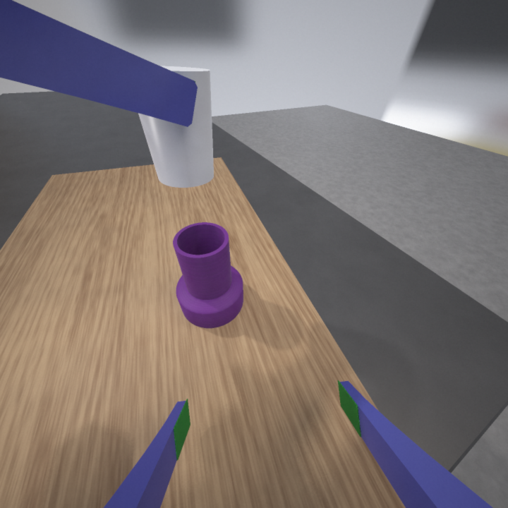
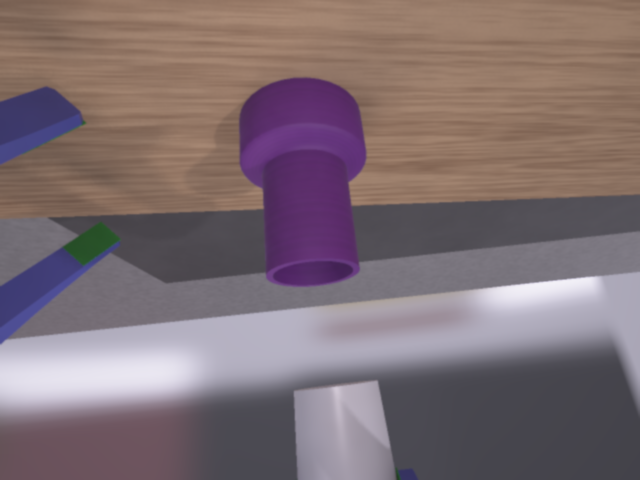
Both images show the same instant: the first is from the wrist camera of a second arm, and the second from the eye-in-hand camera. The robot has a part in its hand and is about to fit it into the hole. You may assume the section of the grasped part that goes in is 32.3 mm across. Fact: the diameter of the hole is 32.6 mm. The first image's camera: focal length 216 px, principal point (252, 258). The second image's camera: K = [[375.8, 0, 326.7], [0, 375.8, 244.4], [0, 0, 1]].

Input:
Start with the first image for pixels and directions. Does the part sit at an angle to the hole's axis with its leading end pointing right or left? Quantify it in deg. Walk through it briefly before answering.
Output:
Leading end at (186, 175)
30 mm back along its center line: (176, 112)
If it were straight, that would be at (174, 113)
The difference has a component of 2.0 px right
At about 2.21 px/mm, that's 2.0 / 2.21 = 0.9 mm
Its back end leans asin(0.9 / 30) = 2° that way, so its leading end points left
So: 2 degrees left
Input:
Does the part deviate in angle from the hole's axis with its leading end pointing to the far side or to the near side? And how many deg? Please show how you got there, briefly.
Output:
If it were straight, the part would be seen about 66° from end-on
It's seen about 68° from end-on
Its back end leans 68 - 66 = 2° to the far side, so its leading end points to the near side
So: 2 degrees to the near side
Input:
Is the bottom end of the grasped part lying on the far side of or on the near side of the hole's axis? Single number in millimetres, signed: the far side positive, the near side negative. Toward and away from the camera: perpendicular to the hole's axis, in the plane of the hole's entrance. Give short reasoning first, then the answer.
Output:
The first image: leading end at (186, 175), hole at (201, 238)
The second image: leading end at (335, 385), hole at (313, 274)
Let g be the gap along the axis, d the offset away from the first image's camera, and s the offset to the right in the first image
s ≈ -1.3 mm
In the first image it looks 36.1 mm out along the axis: 0.78 g + 0.63 d = 36.1
In the second image it looks 4.7 mm across the axis (right is positive): 0.99 d - 0.13 s = 4.7
Solving: g = 42.6 mm, d = 4.6 mm
So: 4.6
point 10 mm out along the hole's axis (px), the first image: (199, 226)
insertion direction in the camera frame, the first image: [-0.02, 0.71, 0.71]
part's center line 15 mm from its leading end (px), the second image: (341, 430)
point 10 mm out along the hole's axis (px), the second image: (315, 298)
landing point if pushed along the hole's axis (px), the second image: (325, 272)
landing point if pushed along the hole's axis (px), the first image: (198, 234)
